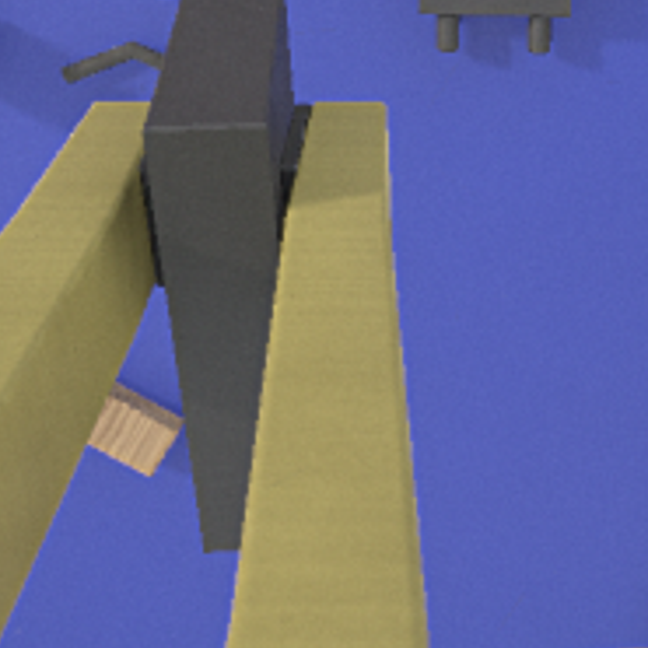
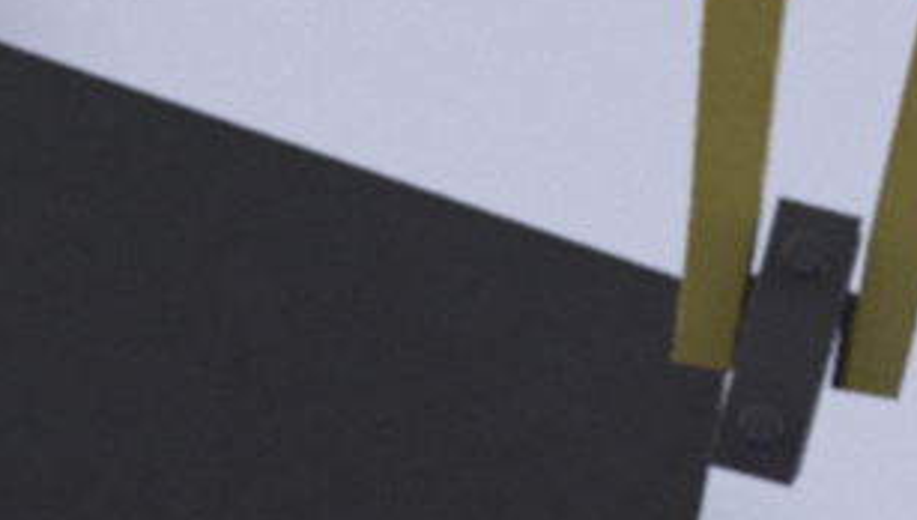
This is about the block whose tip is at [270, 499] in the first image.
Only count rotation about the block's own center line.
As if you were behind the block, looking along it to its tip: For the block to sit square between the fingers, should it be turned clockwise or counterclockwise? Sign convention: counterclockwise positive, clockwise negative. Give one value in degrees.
-4.9
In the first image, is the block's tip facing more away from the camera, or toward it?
away
